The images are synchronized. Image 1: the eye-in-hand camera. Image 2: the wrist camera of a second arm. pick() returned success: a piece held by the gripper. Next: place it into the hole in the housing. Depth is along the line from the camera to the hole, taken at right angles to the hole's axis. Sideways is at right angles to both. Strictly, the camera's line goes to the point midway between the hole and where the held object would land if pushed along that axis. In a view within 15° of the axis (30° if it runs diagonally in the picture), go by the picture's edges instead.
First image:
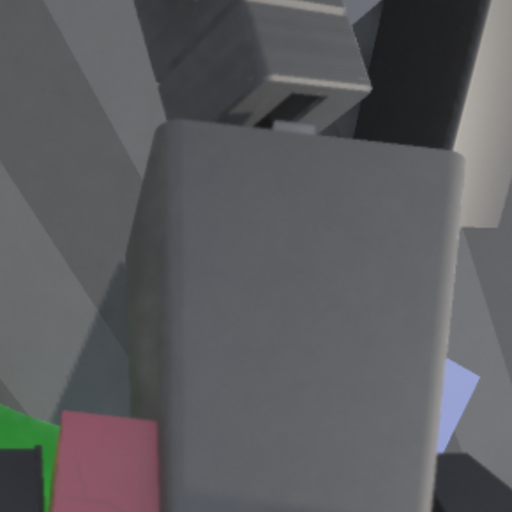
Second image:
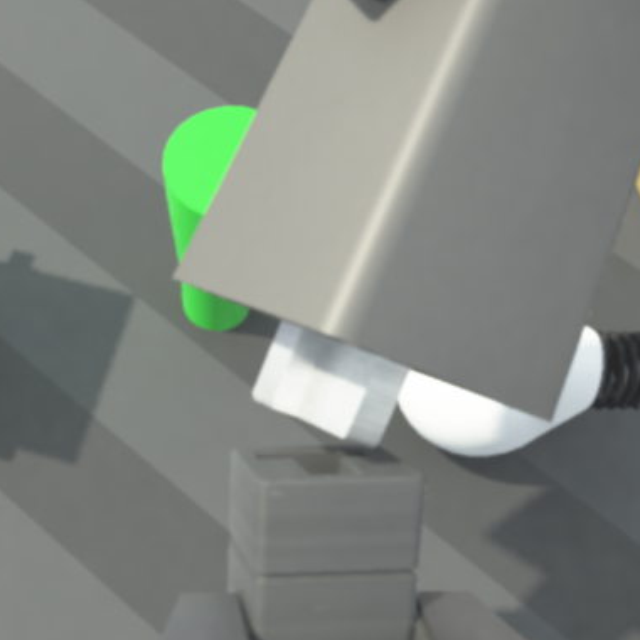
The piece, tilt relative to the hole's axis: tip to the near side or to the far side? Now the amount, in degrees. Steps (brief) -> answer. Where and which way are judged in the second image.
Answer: If it were straight, the piece would be seen about 80° from end-on
It's seen about 86° from end-on
Its tail end leans 86 - 80 = 6° to the far side, so its tip points to the near side
=> 6 degrees to the near side

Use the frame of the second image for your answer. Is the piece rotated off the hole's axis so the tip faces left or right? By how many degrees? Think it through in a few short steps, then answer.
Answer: Tip at (324, 427)
30 mm back along its center line: (453, 125)
If it were straight, that would be at (340, 102)
The difference has a component of 116.3 px right
At about 11.18 px/mm, that's 116.3 / 11.18 = 10.4 mm
Its tail end leans asin(10.4 / 30) = 20° that way, so its tip points left
=> 20 degrees left

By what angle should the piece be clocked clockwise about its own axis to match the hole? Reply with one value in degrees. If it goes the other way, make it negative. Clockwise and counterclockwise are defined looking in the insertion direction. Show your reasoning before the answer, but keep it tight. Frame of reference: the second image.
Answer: Across its tip, its midline runs from (285, 414) to (360, 439)
Matched to the hole, that would run from (275, 409) to (371, 444)
So it's rolled about 25° counterclockwise
=> 25
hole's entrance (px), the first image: (272, 125)
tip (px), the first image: (281, 153)
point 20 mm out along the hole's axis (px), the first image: (321, 287)
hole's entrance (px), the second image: (322, 460)
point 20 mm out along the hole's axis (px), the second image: (333, 256)
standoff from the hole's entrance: 3.5 mm
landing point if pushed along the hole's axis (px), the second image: (322, 460)
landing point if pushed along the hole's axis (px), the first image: (273, 125)
